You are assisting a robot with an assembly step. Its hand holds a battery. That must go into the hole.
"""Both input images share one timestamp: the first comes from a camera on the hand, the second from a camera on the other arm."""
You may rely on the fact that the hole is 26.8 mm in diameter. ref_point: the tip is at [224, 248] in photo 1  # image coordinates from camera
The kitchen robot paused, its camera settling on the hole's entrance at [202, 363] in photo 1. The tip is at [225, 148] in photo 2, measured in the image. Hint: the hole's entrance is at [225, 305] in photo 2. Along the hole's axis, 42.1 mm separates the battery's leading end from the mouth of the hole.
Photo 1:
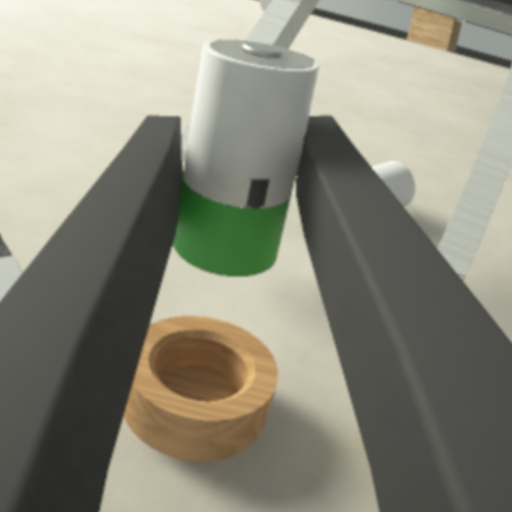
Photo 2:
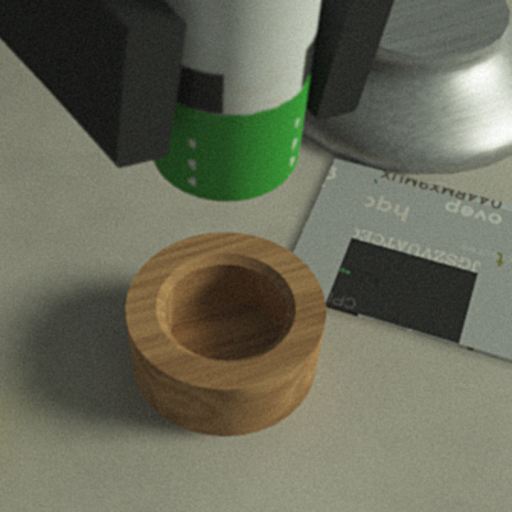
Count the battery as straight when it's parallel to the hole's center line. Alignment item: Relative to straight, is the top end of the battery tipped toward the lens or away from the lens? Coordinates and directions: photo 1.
The top end is tipped 2° away from the lens.
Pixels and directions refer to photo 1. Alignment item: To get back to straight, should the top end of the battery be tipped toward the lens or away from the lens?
The top end should be tipped 2° toward the lens.
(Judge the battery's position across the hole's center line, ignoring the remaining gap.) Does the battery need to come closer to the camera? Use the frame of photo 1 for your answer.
No.
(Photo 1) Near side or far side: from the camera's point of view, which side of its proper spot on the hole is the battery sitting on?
Near side
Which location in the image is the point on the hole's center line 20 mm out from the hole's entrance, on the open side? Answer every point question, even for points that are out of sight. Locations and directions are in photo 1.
[212, 312]
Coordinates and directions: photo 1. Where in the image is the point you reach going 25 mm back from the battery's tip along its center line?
[242, 157]
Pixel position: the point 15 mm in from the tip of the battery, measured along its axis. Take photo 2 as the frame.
[227, 77]
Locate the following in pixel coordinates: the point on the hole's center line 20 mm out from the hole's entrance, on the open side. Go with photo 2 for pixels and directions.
[227, 241]
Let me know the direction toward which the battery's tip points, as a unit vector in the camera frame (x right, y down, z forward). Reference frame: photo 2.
[-0.02, 0.53, 0.85]
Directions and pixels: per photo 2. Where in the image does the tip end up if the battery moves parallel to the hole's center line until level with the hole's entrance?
[221, 300]
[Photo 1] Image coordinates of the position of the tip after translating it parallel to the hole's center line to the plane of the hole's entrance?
[202, 367]
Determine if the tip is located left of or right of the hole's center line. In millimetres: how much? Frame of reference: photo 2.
left, 0.9 mm
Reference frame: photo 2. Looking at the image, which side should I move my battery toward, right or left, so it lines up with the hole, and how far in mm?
Right, 0.9 mm
